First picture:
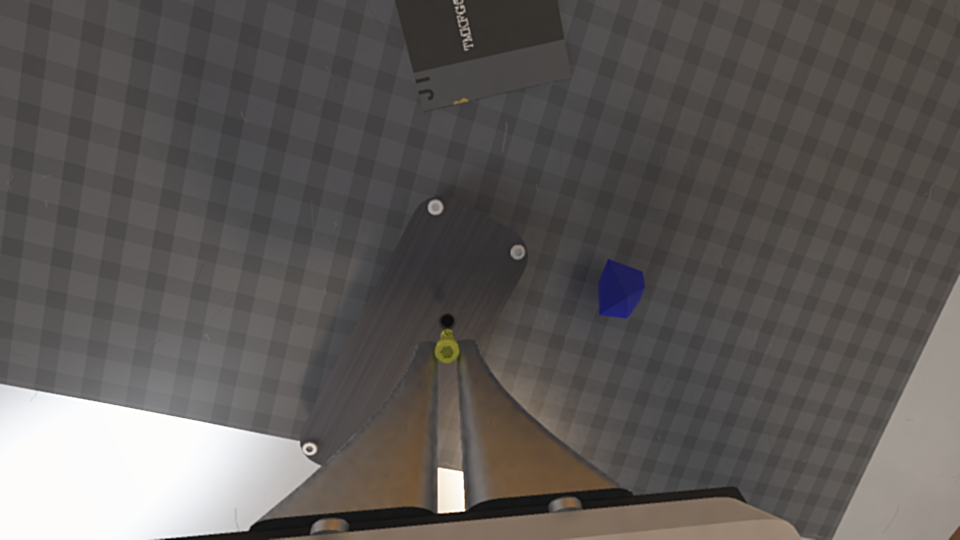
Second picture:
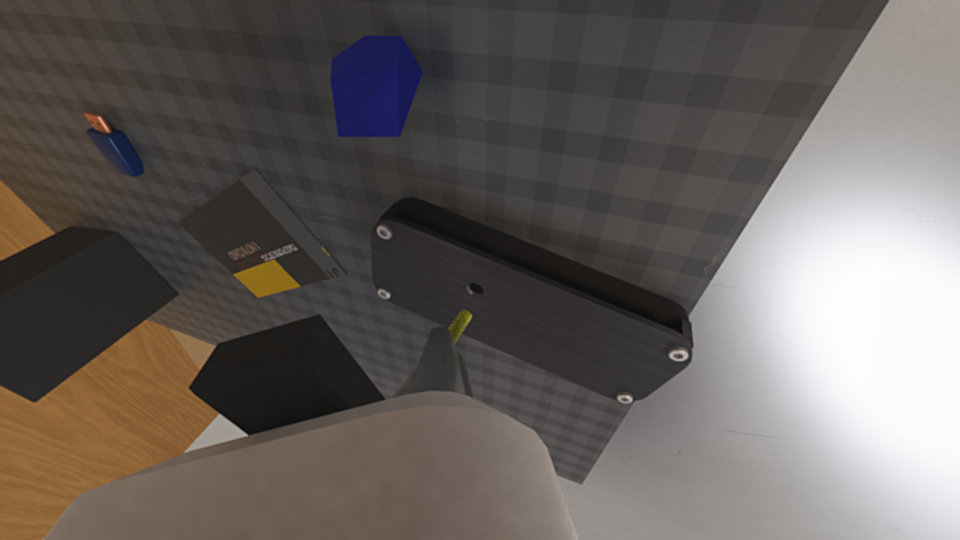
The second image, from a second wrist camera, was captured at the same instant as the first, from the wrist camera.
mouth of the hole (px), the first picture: [447, 321]
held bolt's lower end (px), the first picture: [447, 335]
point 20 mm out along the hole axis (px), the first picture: [448, 342]
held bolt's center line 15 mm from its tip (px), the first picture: [447, 346]
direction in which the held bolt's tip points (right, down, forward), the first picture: [-0.09, -0.03, 1.00]
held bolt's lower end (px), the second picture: [466, 314]
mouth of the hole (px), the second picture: [475, 289]
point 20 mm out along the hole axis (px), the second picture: [450, 337]
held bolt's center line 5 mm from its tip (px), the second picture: [458, 326]
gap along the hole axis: 11 mm
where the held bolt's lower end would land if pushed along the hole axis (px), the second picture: [478, 290]
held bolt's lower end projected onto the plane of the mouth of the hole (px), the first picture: [447, 324]

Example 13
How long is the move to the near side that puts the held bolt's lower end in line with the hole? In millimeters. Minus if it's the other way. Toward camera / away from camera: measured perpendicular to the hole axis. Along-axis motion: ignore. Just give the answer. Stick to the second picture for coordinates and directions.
0

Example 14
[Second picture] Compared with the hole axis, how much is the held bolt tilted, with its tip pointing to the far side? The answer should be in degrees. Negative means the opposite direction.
-5

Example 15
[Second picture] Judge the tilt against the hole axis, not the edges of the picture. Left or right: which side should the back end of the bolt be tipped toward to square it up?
Right
